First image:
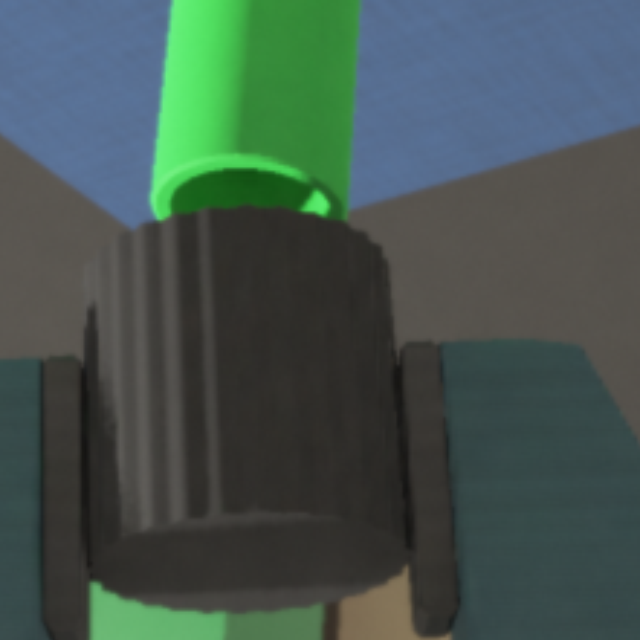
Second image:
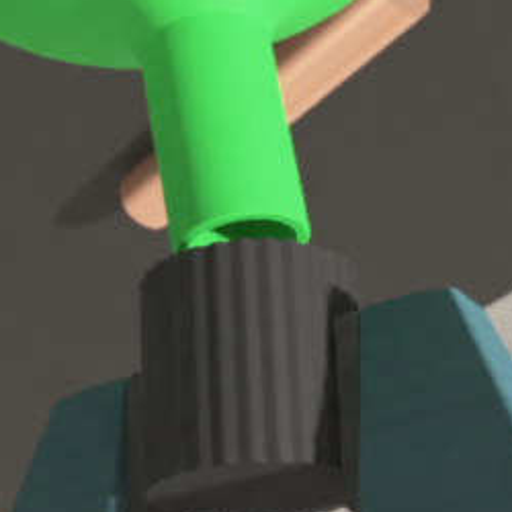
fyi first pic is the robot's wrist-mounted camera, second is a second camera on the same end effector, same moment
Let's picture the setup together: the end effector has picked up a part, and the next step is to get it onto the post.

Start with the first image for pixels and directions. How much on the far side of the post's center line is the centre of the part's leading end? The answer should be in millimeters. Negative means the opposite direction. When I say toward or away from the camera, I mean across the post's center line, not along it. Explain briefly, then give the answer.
The first image: leading end at (236, 278), post at (249, 211)
The second image: leading end at (248, 285), post at (241, 246)
Let g be the gap along the axis, d the offset away from the first image's camera, and s the offset to the right in the first image
s ≈ -0.4 mm
In the first image it looks 3.8 mm out along the axis: 0.86 g + 0.51 d = 3.8
In the second image it looks 3.0 mm out along the axis: 0.9 g - 0.4 d + 0.2 s = 3.0
Solving: g = 3.8 mm, d = 1.0 mm
Answer: 1.0

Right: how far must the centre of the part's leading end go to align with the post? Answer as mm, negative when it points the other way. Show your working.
Leading end at (236, 278), post at (249, 211)
Gap along the axis ≈ 3.9 mm
Pushed straight on, it lands at (241, 218)
Its miss has a component of 7.7 px left
Scale that way ≈ 17.68 px/mm
Offset = 7.7 / 17.68 = 0.4 mm
Answer: 0.4

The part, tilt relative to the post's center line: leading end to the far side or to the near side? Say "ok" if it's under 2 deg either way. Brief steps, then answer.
If it were straight, the part would be seen about 61° from end-on
It's seen about 64° from end-on
Its rear end leans 64 - 61 = 3° to the far side, so its leading end points to the near side
Answer: Near side
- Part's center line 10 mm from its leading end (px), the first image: (244, 444)
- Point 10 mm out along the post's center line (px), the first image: (236, 369)
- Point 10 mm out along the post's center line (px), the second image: (262, 361)
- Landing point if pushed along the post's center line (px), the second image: (240, 241)
